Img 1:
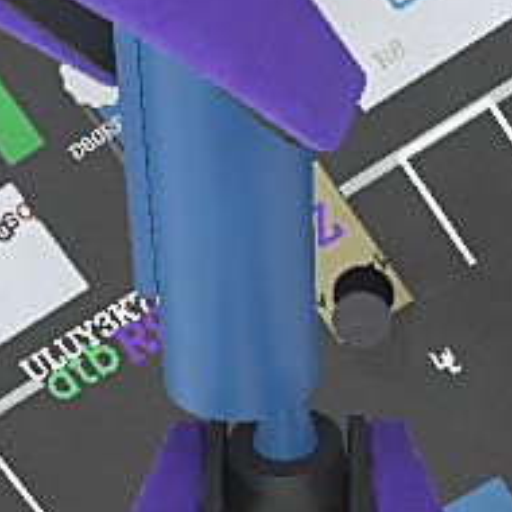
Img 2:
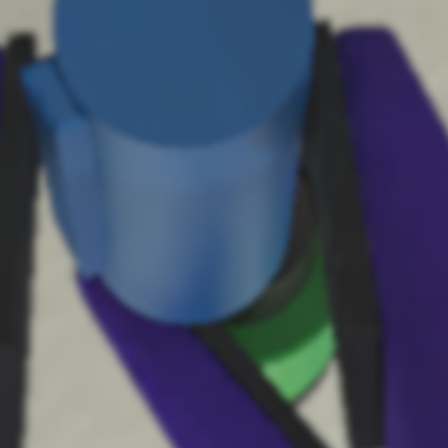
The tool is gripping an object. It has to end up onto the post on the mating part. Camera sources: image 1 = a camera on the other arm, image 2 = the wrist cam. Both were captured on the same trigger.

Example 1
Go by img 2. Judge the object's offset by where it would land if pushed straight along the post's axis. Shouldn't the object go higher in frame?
Yes

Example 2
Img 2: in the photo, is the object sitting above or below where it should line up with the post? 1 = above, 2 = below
2

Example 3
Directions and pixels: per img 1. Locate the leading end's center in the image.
[241, 378]

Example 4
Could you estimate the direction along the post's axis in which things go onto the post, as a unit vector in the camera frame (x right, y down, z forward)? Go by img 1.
[0.02, 0.89, 0.45]

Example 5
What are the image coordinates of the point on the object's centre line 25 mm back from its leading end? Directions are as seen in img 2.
[185, 146]

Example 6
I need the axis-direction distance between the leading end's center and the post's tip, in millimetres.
1

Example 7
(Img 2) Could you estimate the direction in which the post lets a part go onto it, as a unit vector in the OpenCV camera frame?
[-0.01, 0.47, 0.88]

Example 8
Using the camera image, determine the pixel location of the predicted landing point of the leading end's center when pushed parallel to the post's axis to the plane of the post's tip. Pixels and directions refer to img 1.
[241, 387]

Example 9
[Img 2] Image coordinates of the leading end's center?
[187, 220]

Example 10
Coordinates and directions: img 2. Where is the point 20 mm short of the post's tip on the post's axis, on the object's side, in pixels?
[241, 138]

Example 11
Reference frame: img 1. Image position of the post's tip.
[283, 392]

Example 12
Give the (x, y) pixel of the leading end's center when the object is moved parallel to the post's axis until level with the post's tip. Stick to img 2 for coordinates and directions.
[187, 224]

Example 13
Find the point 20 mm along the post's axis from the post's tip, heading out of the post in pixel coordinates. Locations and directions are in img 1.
[278, 247]

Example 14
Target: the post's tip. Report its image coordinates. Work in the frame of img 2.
[238, 198]

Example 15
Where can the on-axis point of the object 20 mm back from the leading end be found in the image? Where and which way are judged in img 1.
[234, 233]

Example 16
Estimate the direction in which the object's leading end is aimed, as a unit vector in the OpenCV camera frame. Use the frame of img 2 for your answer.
[-0.01, 0.47, 0.88]
